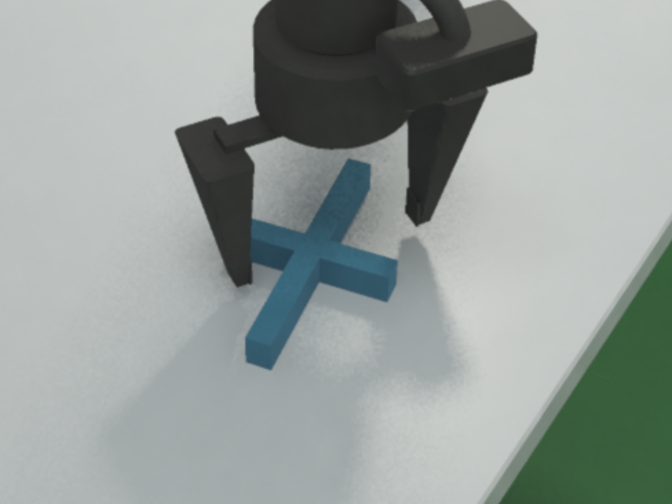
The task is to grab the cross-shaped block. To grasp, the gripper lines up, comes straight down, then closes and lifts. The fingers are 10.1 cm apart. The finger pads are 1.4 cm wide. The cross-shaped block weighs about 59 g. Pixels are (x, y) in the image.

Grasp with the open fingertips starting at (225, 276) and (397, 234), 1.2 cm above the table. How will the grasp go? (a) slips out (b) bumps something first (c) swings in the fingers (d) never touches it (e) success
e
